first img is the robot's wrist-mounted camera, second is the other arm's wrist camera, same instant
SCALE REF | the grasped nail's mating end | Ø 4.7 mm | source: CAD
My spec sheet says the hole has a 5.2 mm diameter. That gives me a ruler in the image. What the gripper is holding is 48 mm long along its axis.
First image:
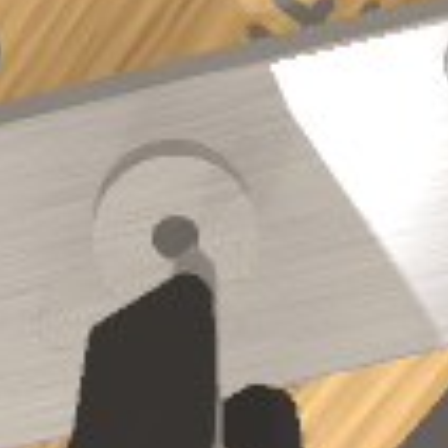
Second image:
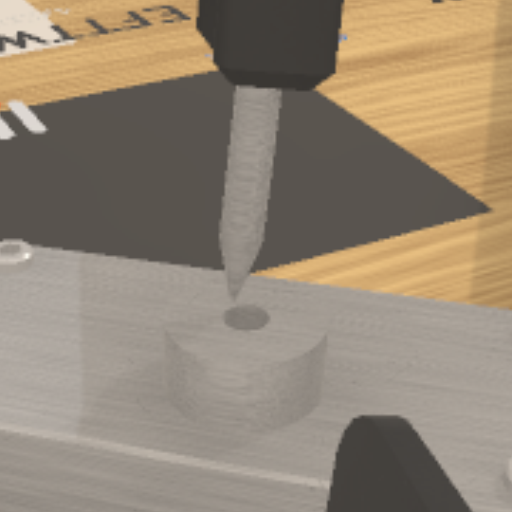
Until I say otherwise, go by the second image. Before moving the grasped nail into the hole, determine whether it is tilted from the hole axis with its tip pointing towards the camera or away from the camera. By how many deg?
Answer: towards, 6°
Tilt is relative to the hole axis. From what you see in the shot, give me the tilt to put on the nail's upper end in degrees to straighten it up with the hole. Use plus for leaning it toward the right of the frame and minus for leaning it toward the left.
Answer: -6°
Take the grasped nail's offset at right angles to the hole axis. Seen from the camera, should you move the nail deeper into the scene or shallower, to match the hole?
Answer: Shallower
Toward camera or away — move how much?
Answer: 1.3 mm toward the camera.
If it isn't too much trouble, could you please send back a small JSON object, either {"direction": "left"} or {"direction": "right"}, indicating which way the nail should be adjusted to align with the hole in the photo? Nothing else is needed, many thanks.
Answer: {"direction": "right"}
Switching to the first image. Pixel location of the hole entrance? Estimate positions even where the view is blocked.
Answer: (175, 238)
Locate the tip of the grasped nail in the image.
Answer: (193, 246)
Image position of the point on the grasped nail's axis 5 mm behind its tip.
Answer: (193, 265)
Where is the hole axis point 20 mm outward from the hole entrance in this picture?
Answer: (183, 294)
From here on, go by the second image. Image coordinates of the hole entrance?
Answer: (246, 317)
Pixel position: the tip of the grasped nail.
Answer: (233, 298)
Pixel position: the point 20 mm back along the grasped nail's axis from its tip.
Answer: (254, 125)
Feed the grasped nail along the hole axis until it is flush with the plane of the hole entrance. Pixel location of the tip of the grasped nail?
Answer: (232, 311)
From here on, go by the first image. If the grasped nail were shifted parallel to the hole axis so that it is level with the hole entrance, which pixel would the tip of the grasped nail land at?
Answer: (193, 242)
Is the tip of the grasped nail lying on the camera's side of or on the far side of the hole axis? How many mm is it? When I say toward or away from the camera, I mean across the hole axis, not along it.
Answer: far side, 0.8 mm
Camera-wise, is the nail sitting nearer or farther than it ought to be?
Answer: farther
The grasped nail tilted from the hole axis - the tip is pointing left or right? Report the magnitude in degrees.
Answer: right, 4°
